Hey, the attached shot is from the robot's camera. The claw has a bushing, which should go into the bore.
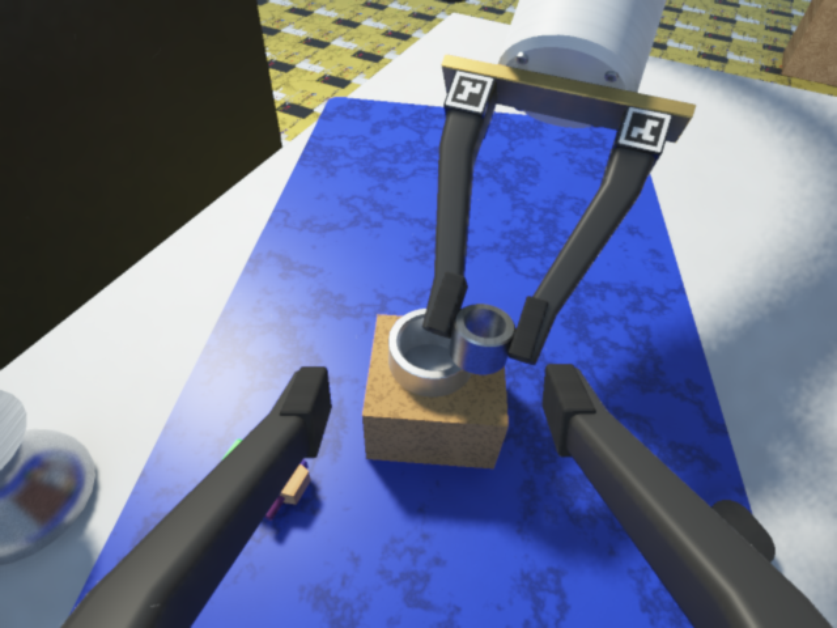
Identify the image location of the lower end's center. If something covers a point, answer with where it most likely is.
[478, 352]

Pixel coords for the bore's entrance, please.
[432, 341]

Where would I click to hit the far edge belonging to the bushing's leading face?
[480, 332]

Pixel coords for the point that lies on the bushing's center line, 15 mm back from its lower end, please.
[484, 325]

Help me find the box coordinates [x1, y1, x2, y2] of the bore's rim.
[399, 315, 466, 368]

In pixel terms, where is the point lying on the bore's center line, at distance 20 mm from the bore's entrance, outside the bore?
[435, 309]

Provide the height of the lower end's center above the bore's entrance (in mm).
5 mm

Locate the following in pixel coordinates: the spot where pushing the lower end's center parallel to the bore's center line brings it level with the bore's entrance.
[476, 360]

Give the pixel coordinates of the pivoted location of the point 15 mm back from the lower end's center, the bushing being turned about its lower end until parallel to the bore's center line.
[483, 328]

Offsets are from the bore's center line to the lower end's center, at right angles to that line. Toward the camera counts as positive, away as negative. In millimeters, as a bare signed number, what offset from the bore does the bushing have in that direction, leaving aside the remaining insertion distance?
6

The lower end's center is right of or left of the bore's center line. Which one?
Right

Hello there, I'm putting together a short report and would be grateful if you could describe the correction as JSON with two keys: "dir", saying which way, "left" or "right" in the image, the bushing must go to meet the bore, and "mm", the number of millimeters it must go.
{"dir": "left", "mm": 19}

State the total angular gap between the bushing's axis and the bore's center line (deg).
7 degrees
